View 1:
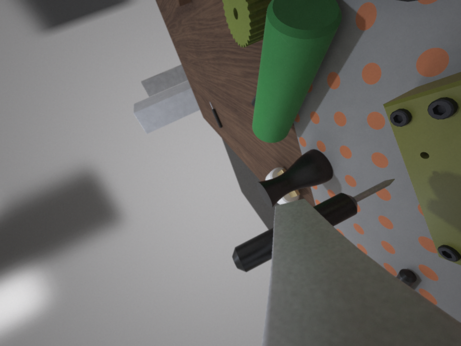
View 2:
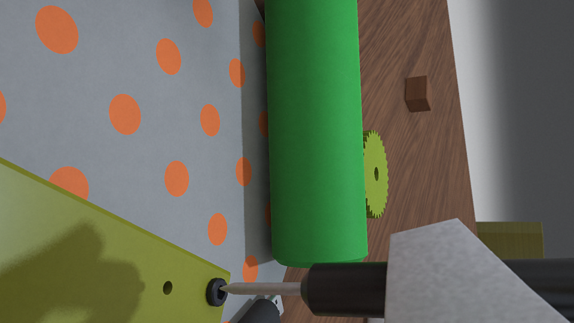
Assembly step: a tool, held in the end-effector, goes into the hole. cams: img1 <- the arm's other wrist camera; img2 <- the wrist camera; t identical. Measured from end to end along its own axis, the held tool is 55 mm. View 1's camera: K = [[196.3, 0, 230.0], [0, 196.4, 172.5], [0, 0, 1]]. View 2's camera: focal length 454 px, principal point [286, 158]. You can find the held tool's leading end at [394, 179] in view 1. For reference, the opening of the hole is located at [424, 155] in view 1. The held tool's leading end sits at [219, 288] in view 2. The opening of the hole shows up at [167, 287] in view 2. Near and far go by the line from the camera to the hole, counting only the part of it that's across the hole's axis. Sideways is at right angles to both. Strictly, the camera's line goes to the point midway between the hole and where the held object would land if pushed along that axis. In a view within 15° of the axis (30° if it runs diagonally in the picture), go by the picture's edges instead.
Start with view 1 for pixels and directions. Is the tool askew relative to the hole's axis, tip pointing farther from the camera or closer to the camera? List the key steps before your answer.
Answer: If it were straight, the tool would be seen about 49° from end-on
It's seen about 52° from end-on
Its back end leans 52 - 49 = 3° farther from the camera, so its tip points closer to the camera
=> Closer

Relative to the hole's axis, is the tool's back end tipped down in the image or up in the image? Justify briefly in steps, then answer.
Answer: Tip at [394, 179]
50 mm back along its center line: [251, 253]
If it were straight, that would be at [255, 260]
The difference has a component of 8.0 px up in the image
At about 3.8 px/mm, that's 8.0 / 3.8 = 2.1 mm
Its back end leans asin(2.1 / 50) = 2° that way, so its tip points down in the image
=> Up

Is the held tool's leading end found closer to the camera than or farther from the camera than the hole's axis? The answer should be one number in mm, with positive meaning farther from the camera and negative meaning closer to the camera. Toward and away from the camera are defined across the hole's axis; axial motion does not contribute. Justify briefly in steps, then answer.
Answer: View 1: tip at [394, 179], hole at [424, 155]
View 2: tip at [219, 288], hole at [167, 287]
Let g be the gap along the axis, d the offset away from view 1's camera, and s the offset downward in view 1
s ≈ 1.5 mm
In view 1 it looks 9.5 mm out along the axis: 0.67 g + 0.74 d - 0.01 s = 9.5
In view 2 it looks 8.2 mm out along the axis: 0.75 g - 0.24 d - 0.62 s = 8.2
Solving: g = 12.6 mm, d = 1.4 mm
=> 1.4
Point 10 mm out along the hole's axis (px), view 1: [400, 169]
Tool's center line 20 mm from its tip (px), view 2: [336, 289]
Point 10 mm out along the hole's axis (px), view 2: [213, 292]
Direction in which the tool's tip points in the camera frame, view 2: [-0.90, 0.12, 0.43]
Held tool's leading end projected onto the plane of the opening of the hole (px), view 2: [161, 283]
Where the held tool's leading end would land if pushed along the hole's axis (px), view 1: [425, 161]

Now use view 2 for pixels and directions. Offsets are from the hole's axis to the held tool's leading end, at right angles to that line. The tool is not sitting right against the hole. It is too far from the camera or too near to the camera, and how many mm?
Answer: Too near to the camera, by 1.9 mm.

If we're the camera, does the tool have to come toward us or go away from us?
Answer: away from us

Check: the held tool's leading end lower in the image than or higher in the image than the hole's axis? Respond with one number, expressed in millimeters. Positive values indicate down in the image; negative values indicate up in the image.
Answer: -0.7

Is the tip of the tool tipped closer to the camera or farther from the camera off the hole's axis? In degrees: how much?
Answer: 1 deg closer
